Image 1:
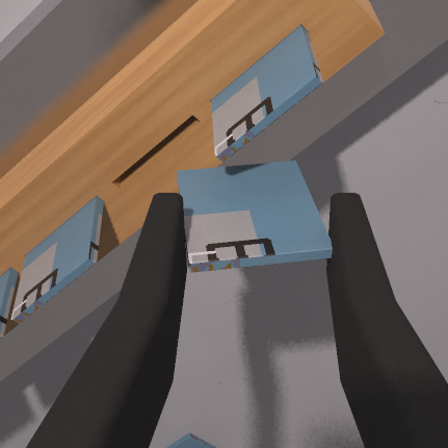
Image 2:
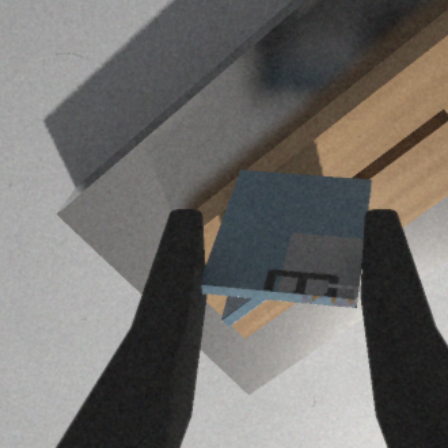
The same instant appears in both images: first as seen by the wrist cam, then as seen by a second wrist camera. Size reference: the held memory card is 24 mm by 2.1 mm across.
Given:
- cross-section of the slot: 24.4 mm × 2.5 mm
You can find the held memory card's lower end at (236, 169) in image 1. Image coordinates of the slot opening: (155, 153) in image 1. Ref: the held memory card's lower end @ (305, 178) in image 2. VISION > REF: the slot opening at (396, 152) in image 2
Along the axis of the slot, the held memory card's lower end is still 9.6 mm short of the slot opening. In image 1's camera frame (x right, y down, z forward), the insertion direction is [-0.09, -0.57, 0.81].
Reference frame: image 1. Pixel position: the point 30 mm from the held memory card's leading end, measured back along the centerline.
(260, 253)
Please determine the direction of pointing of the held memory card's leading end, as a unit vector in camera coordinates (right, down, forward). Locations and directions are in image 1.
[-0.16, -0.44, 0.88]
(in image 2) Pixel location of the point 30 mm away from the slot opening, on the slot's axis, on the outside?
(402, 228)
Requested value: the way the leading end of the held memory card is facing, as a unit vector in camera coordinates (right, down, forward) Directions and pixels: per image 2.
[0.16, -0.53, 0.83]
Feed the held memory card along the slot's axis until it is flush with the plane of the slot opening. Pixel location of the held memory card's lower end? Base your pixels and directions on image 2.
(308, 157)
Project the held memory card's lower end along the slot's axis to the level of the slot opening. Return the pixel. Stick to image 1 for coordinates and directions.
(233, 142)
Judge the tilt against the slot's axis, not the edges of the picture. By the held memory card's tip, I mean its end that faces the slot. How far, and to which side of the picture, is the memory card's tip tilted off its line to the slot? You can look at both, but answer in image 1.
4° to the left
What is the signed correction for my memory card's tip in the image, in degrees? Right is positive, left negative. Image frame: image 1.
4°
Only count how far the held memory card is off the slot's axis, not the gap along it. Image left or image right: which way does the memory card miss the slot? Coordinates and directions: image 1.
Image right
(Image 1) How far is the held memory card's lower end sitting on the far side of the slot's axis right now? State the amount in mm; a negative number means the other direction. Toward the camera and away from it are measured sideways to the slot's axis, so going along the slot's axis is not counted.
-2.0
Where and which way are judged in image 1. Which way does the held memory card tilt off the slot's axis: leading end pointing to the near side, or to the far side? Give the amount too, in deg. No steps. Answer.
Far side, 9°
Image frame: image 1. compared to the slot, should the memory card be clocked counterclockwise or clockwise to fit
counterclockwise
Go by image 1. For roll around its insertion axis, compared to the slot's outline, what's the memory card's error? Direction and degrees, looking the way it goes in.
Clockwise 42°
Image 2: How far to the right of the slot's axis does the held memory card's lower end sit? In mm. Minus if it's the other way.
-16.6
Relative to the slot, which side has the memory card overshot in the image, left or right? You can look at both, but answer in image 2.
Left
